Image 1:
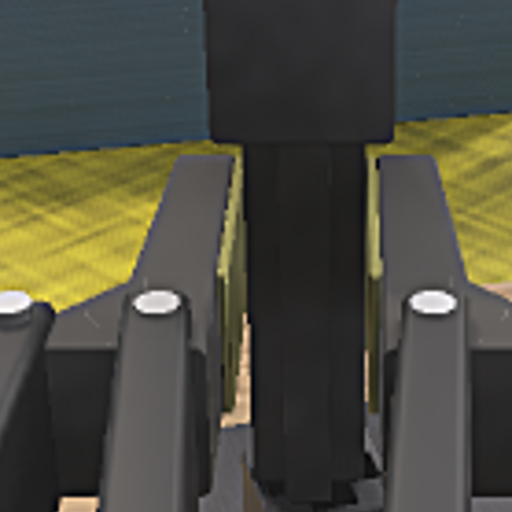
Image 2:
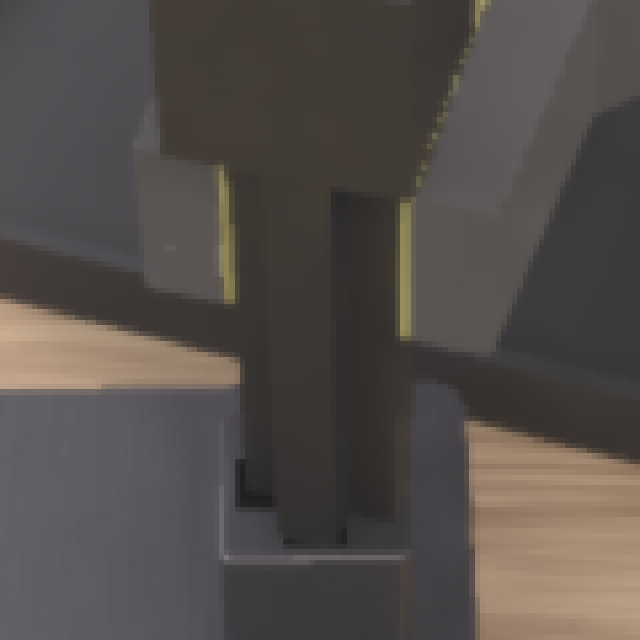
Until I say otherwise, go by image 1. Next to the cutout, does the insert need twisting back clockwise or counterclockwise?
counterclockwise
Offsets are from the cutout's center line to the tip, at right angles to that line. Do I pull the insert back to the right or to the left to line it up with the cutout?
right
